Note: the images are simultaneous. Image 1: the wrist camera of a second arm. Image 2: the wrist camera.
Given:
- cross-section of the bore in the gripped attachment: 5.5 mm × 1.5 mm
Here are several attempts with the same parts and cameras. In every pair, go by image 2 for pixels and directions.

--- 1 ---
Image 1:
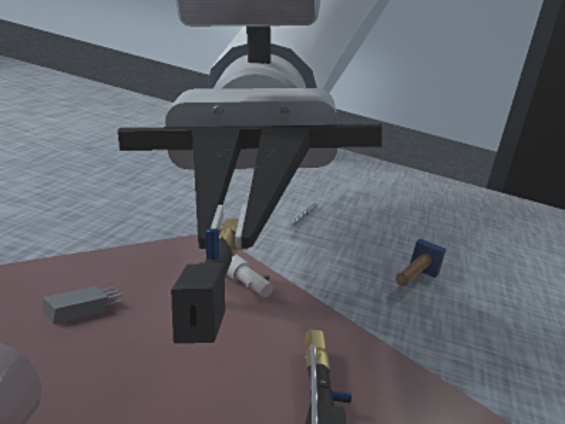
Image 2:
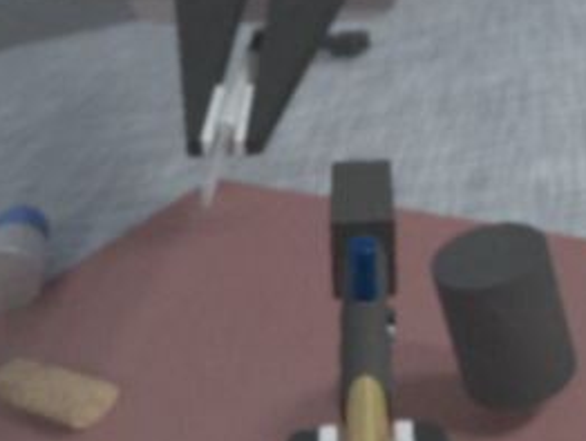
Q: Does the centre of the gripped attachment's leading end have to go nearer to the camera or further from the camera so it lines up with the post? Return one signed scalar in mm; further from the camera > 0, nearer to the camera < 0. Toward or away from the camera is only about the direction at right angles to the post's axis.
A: 8.9
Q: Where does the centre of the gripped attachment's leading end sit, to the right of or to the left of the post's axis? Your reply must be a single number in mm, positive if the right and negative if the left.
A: 27.8
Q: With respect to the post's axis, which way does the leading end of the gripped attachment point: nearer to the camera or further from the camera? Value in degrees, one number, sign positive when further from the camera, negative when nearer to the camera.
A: -10
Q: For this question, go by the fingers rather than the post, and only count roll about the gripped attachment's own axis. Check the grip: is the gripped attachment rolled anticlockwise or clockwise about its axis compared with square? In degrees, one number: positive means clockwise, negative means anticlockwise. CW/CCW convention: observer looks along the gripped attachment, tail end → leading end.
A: 0
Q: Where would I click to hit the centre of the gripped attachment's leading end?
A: (362, 195)
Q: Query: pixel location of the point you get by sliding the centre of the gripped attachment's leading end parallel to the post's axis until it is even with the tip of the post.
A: (361, 171)

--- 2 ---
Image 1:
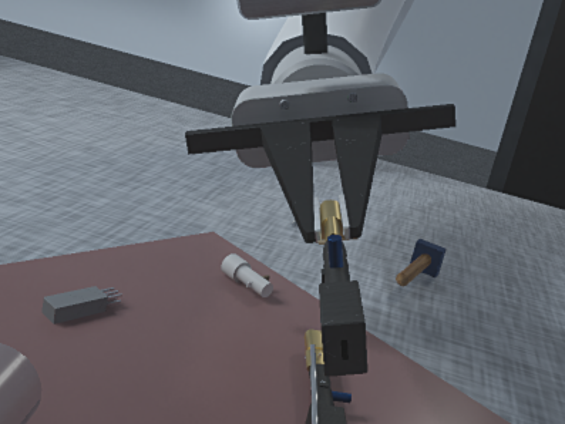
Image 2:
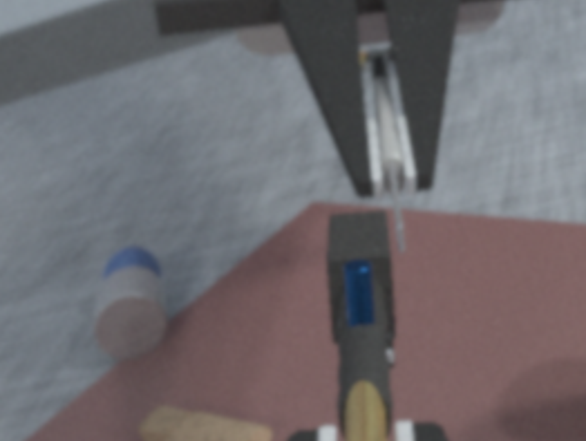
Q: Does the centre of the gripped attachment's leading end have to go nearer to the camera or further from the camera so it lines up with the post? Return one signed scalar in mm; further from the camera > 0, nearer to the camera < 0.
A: -0.5
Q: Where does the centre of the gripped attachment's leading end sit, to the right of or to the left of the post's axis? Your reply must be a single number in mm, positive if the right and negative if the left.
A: -7.3
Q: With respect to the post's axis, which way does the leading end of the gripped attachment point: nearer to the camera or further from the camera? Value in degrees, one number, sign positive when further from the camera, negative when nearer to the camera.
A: 0
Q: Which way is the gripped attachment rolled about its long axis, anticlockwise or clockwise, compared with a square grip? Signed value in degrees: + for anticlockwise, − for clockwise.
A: 2
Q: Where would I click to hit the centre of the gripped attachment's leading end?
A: (360, 249)
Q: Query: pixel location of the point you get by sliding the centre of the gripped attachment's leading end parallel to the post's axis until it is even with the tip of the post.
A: (360, 246)

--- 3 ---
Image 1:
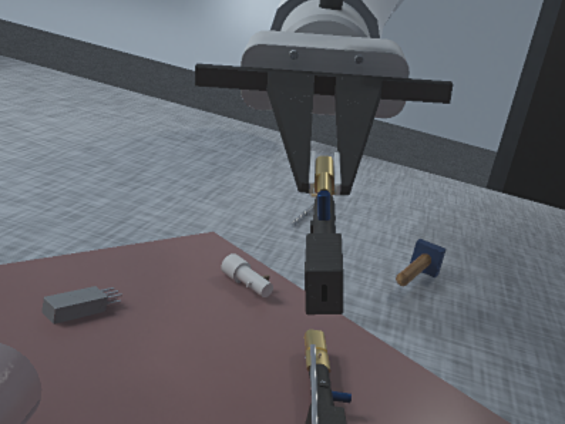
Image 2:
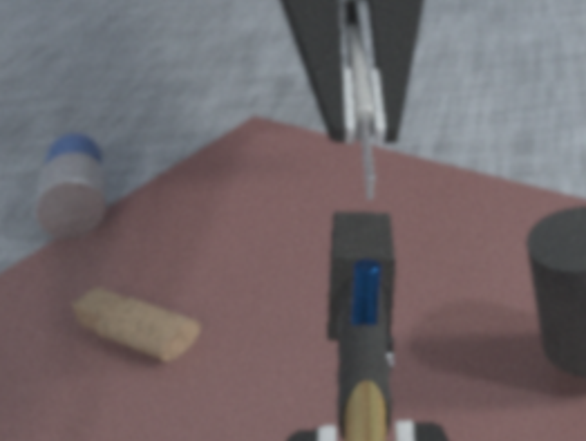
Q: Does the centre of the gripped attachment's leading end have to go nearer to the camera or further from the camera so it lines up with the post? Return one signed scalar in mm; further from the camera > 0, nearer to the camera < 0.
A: 1.3
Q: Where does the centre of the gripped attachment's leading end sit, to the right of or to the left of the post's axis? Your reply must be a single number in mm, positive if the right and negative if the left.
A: -3.2
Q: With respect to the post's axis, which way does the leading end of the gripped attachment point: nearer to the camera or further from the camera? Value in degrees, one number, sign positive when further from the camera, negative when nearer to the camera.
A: 6
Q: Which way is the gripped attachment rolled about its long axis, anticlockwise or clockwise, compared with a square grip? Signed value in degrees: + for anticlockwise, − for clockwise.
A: -5
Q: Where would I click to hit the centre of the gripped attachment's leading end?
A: (359, 249)
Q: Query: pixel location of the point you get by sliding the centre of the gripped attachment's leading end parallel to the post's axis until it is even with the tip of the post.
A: (354, 185)

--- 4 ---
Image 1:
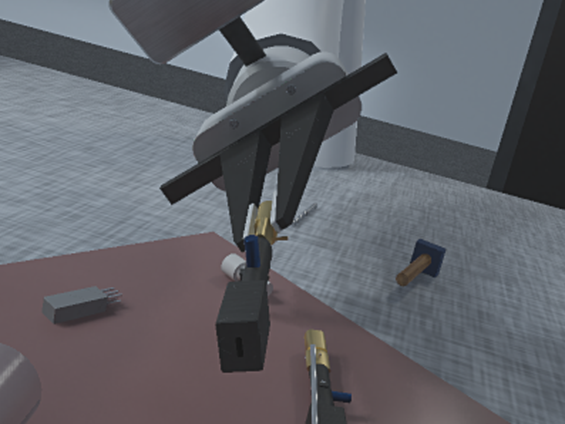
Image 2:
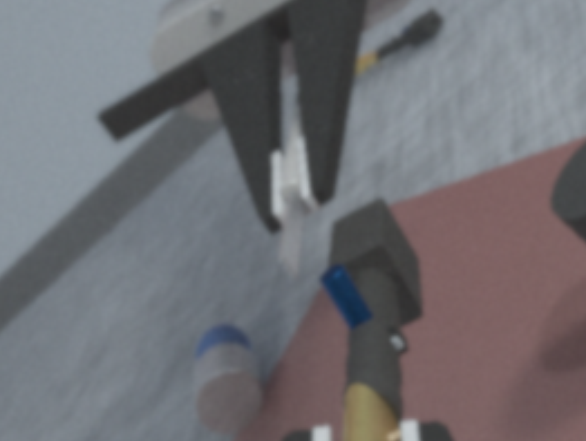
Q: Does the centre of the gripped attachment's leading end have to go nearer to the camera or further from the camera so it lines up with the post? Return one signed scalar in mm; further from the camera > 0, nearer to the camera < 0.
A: 8.1
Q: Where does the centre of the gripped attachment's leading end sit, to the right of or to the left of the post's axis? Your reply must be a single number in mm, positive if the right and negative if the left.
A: 15.7
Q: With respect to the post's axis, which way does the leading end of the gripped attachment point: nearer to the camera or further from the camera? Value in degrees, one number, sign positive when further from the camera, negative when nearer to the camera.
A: -1
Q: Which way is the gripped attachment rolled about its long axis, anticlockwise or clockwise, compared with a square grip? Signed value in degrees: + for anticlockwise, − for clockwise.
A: 27
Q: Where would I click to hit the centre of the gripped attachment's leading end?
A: (376, 241)
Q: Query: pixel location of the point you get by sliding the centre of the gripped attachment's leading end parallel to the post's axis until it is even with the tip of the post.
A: (375, 227)

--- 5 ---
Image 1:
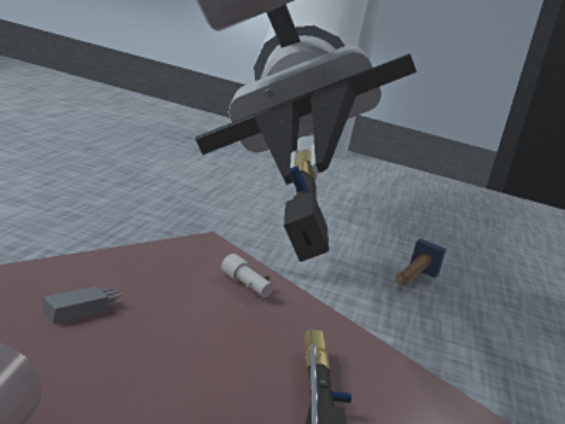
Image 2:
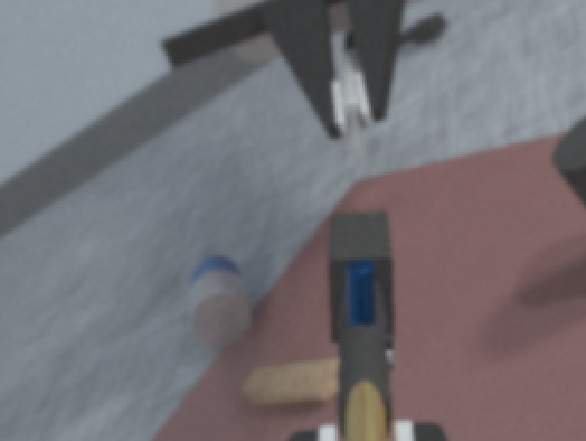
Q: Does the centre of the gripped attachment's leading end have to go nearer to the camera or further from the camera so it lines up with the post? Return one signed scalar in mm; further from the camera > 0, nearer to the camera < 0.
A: 2.0
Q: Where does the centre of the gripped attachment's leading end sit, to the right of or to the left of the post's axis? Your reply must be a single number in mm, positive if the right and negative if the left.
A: 0.4
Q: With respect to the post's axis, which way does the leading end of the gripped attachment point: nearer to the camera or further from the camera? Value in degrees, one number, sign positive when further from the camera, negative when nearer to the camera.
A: -1
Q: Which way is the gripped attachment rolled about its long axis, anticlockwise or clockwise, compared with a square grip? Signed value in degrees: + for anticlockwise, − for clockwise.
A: 0
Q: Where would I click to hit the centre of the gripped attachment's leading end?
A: (360, 249)
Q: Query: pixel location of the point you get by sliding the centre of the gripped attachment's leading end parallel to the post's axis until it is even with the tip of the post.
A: (357, 148)

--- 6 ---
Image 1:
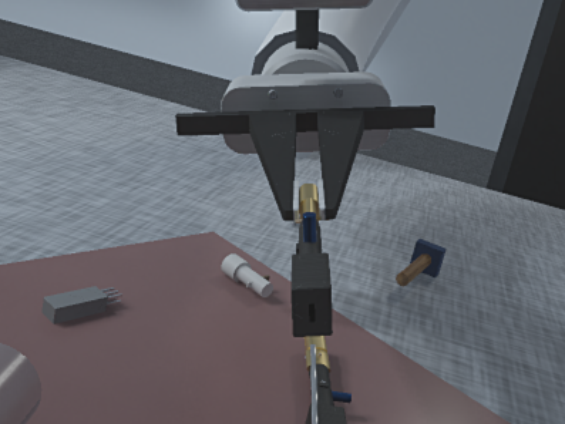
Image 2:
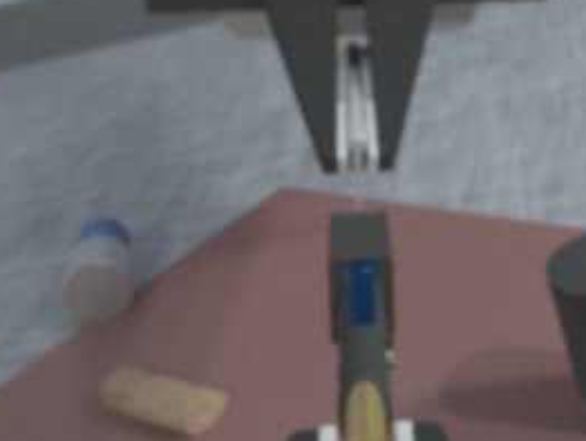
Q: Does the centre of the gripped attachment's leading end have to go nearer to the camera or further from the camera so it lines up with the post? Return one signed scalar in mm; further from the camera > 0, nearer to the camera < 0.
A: 0.0
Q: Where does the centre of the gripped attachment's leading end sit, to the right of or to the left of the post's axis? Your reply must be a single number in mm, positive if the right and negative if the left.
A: 0.0
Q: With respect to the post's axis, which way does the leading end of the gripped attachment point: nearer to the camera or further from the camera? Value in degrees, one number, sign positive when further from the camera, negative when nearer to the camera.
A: 0
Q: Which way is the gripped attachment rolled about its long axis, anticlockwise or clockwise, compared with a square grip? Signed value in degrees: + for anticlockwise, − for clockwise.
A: 0
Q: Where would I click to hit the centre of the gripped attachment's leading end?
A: (360, 249)
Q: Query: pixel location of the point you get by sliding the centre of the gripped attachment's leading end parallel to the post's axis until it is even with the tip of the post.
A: (358, 211)
